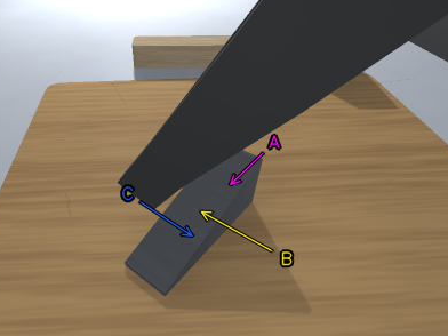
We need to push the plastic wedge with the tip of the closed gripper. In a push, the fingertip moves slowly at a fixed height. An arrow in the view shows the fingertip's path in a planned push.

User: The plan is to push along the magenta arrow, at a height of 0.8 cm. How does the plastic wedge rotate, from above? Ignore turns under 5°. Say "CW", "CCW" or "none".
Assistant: none
